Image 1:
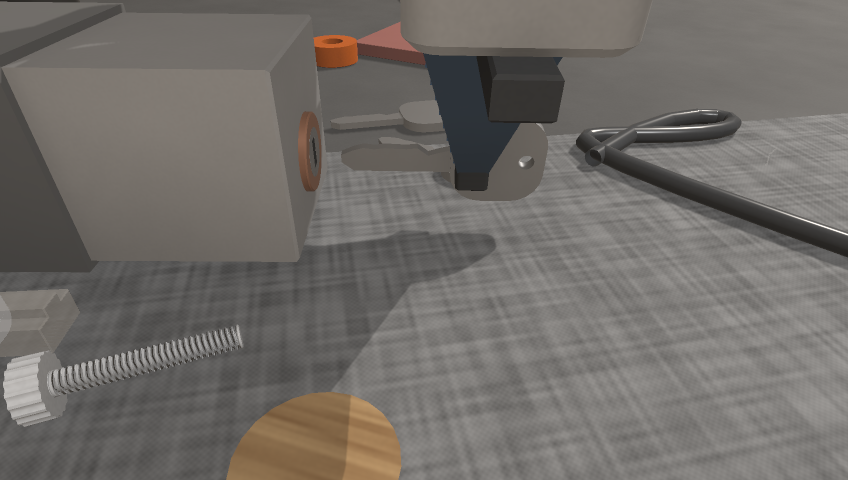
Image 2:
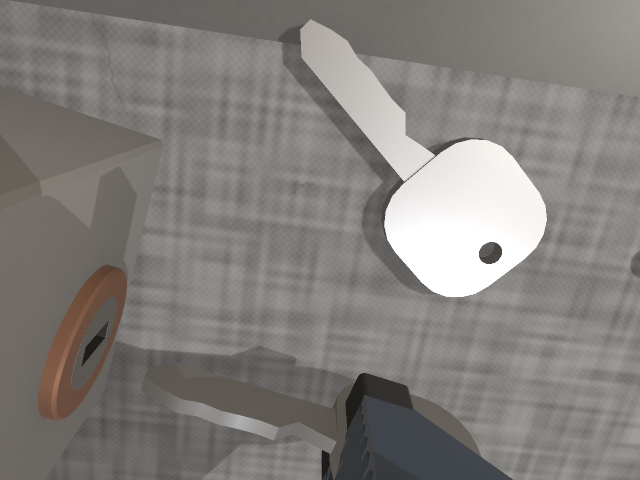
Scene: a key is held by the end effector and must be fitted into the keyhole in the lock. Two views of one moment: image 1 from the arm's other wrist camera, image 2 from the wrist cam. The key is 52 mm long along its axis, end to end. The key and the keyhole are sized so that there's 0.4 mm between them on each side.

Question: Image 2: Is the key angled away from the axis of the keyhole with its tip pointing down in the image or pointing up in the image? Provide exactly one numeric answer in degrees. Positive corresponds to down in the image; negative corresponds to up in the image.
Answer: -1
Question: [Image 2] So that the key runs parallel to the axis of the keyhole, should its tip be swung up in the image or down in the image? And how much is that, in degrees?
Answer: down, 1°
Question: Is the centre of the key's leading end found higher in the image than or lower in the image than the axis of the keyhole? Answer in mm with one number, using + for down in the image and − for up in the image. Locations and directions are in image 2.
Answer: 3
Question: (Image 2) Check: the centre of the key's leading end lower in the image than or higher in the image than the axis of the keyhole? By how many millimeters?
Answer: lower, 3 mm
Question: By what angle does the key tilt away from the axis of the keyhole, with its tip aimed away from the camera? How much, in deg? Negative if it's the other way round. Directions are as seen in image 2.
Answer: -1
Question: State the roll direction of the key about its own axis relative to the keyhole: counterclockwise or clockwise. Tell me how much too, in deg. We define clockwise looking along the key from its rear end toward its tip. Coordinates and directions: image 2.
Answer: counterclockwise, 4°
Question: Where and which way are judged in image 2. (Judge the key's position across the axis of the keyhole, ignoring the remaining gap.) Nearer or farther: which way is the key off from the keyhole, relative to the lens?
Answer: Farther
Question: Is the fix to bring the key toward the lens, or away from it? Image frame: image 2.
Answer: Toward the lens, 2 mm.
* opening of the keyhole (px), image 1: (314, 152)
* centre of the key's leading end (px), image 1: (341, 156)
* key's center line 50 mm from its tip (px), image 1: (536, 159)
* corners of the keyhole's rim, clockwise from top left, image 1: (313, 135), (317, 162), (315, 168), (311, 141)
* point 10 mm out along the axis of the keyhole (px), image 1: (352, 152)
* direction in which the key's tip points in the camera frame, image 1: [-1.00, -0.02, 0.01]
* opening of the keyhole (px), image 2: (95, 342)
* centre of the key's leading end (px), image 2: (145, 378)
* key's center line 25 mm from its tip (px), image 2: (314, 426)
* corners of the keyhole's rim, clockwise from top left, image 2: (109, 318), (105, 337), (80, 367), (85, 347)
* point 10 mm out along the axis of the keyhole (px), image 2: (168, 362)
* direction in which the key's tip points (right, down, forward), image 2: [-0.94, -0.32, -0.13]
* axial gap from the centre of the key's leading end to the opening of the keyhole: 8 mm
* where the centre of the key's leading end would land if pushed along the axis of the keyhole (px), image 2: (89, 363)
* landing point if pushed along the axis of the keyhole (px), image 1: (312, 156)
